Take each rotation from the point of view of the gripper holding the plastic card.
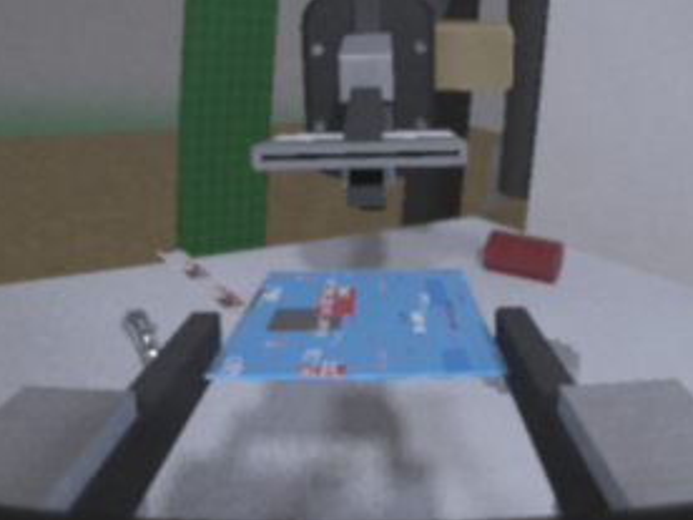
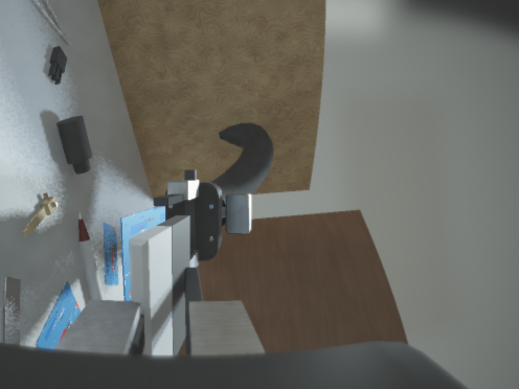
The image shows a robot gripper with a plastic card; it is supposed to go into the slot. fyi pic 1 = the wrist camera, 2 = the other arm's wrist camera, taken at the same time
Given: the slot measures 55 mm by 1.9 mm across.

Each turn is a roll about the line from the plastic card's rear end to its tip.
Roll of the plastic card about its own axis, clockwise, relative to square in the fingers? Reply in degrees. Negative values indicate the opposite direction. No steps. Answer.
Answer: 0
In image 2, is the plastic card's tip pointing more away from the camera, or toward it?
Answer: toward
